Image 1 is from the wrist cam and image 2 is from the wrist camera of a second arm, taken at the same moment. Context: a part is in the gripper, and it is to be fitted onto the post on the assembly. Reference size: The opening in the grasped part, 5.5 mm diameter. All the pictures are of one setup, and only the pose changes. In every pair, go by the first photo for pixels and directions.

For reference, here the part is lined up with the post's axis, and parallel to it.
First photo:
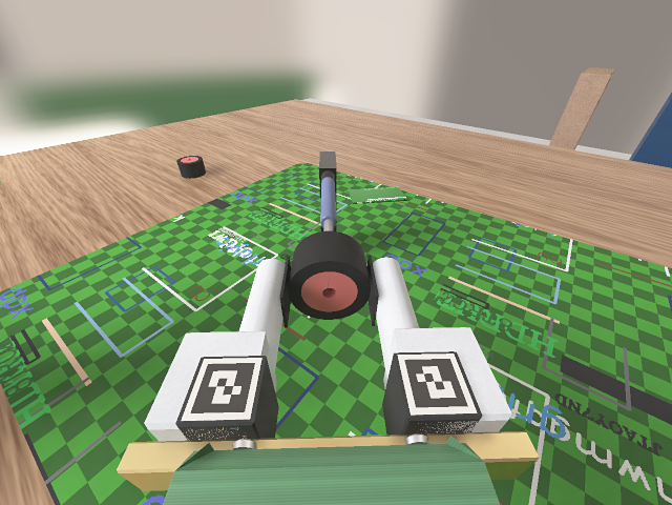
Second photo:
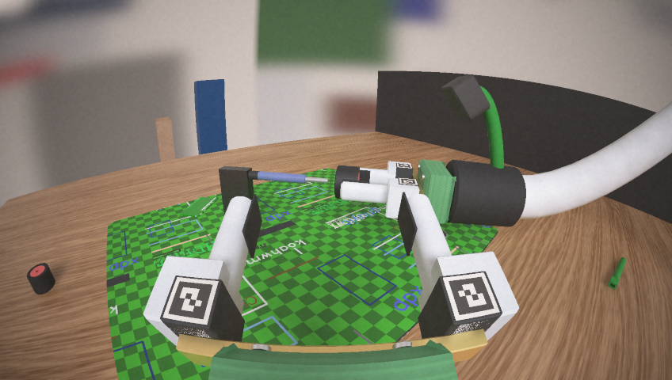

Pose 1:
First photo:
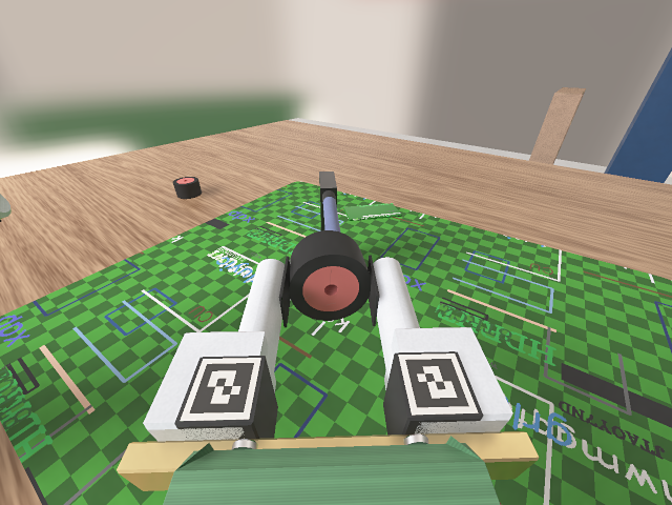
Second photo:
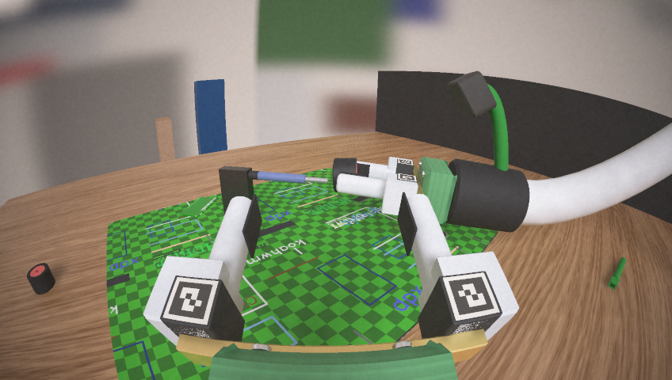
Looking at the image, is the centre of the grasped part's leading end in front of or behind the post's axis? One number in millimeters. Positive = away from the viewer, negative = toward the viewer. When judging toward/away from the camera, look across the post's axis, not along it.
-8.7

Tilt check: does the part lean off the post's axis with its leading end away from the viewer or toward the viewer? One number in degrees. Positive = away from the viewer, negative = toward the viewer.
+3

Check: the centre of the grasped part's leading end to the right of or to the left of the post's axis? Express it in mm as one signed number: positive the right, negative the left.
-4.8

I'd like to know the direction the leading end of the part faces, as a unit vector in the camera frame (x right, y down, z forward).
[-0.12, -0.51, 0.85]
